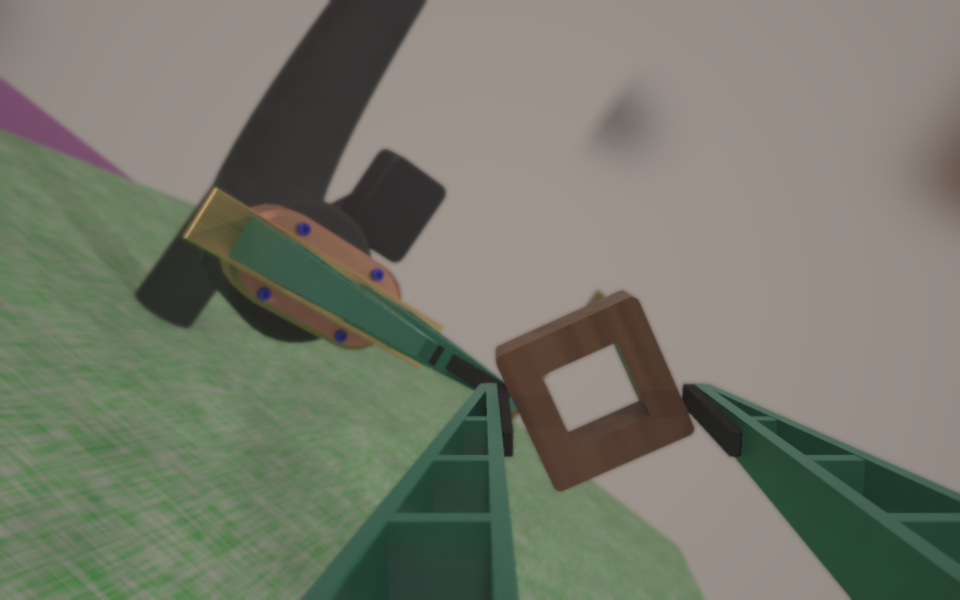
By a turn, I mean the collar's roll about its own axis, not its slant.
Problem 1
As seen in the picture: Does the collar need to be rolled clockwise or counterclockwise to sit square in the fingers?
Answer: clockwise
